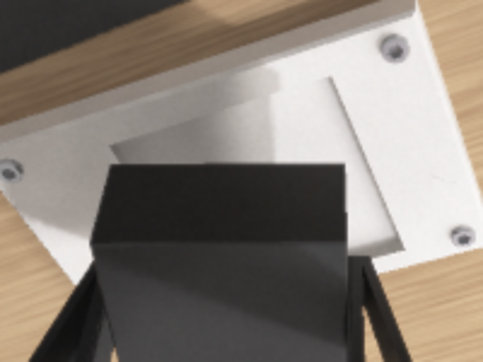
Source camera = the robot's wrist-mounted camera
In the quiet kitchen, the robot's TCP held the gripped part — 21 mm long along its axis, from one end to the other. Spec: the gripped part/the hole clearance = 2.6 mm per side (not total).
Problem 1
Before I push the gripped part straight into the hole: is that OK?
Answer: Not yet. Twist the gripped part 20 degrees counterclockwise, as seen from its tail end. Move the gripped part 4.4 mm right. Then slide it straight in.
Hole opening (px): [264, 200]
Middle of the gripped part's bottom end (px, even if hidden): [236, 248]
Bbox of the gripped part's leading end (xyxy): [113, 163, 343, 321]
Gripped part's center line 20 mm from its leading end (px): [229, 326]
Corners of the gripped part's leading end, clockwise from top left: [113, 164], [343, 163], [342, 320], [145, 321]
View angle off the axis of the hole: 40 degrees
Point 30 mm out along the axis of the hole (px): [255, 307]
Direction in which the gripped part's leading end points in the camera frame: [-0.01, -0.69, 0.73]
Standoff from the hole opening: 16.8 mm
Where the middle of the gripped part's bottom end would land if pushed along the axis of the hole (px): [243, 191]
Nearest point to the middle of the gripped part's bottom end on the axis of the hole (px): [259, 257]
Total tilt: 1 degree
